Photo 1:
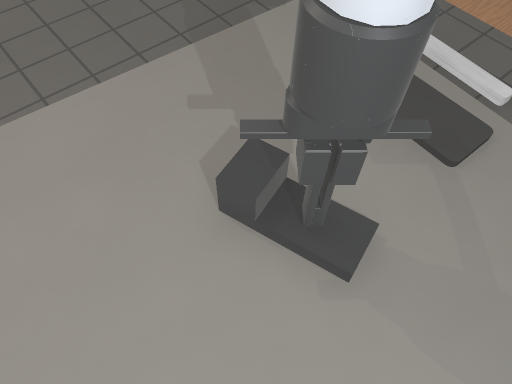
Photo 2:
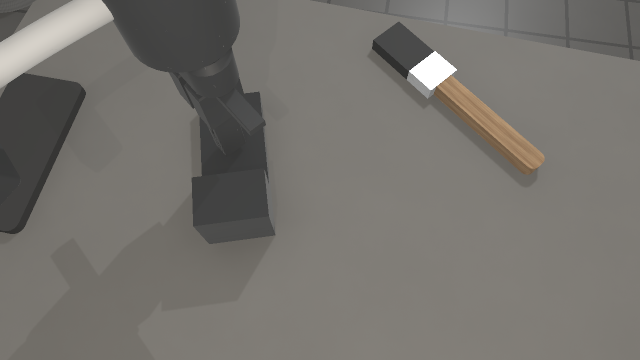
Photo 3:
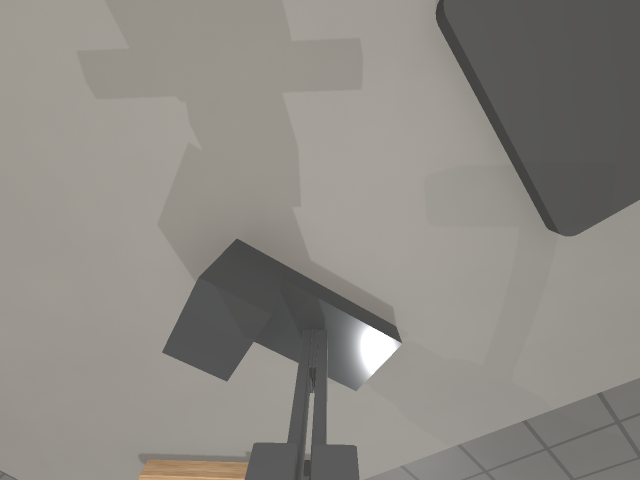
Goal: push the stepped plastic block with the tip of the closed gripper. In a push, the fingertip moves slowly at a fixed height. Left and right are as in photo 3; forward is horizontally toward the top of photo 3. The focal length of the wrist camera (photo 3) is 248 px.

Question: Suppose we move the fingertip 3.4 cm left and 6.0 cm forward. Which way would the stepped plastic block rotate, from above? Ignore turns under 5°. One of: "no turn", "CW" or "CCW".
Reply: CCW

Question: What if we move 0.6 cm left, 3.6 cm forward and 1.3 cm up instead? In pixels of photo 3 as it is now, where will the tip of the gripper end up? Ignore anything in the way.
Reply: (302, 305)

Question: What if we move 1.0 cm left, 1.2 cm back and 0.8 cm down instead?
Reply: (301, 345)

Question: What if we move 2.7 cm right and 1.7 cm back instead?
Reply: (359, 362)

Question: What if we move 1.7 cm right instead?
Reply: (343, 342)

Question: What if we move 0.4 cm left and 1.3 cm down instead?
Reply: (311, 326)
